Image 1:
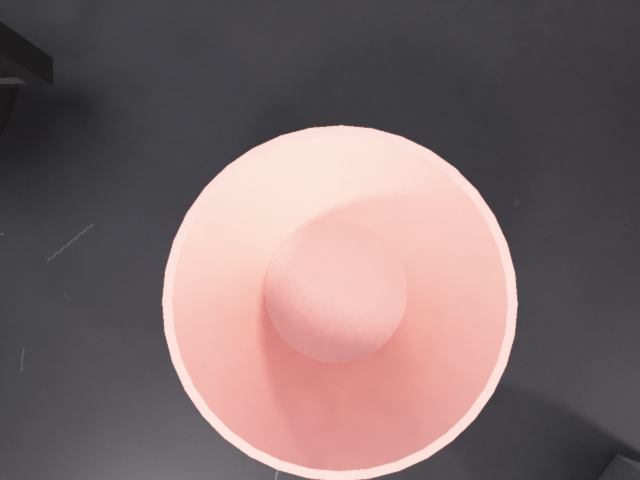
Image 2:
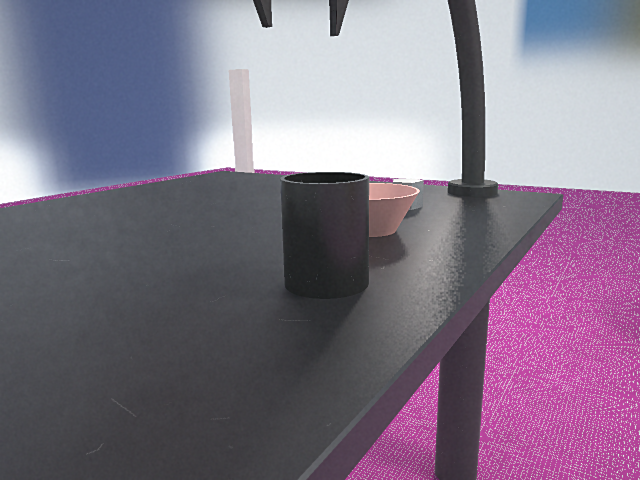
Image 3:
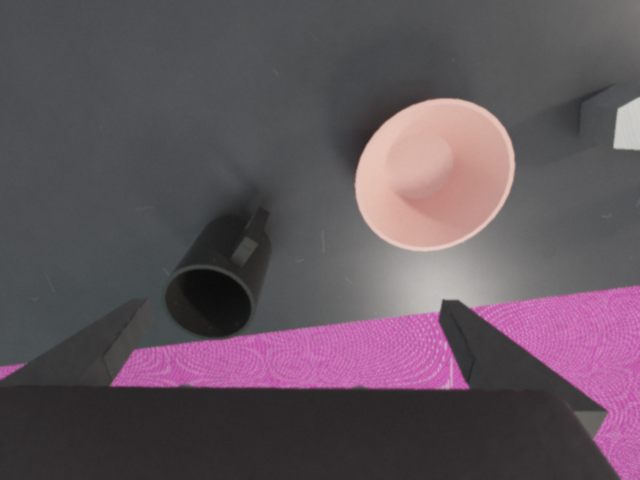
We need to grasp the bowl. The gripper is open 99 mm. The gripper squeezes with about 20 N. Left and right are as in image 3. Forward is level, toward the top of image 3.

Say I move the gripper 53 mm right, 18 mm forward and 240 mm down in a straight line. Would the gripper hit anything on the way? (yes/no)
yes
